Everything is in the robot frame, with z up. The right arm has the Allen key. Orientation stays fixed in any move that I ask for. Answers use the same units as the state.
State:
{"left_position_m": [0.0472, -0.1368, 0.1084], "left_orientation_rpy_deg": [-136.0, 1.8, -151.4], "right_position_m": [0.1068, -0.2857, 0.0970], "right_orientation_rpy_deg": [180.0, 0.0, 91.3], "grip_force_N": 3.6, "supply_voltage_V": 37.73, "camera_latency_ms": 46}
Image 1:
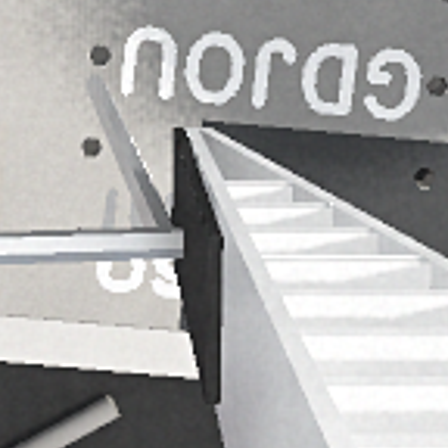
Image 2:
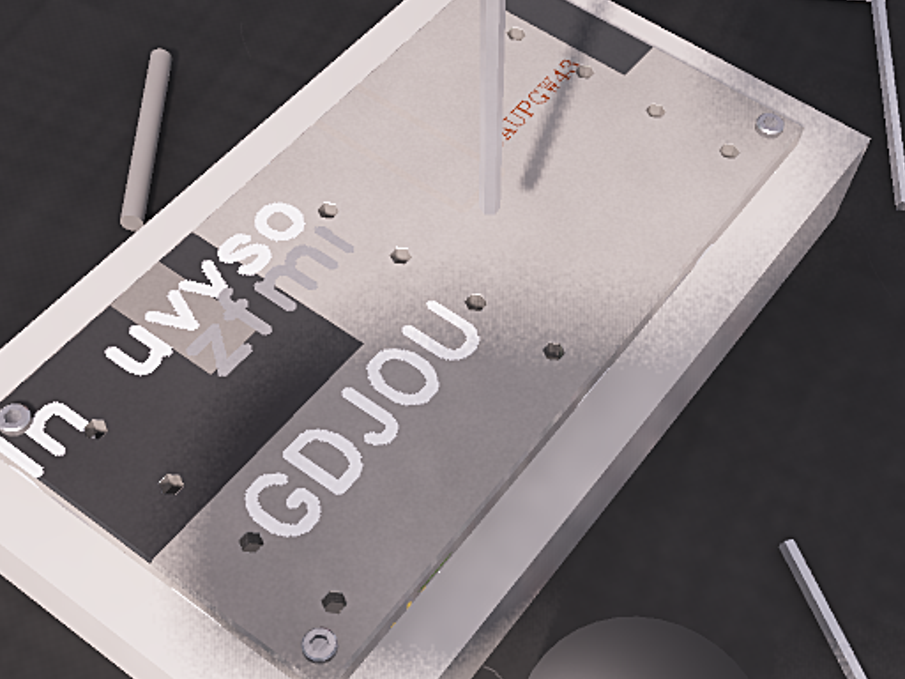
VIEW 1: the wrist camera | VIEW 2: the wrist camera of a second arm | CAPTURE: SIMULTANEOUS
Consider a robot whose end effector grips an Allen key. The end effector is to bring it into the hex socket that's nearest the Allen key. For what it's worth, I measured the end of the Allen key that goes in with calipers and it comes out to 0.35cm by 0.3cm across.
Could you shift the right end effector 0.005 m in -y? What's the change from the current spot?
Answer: [0.0000, -0.0050, 0.0000]
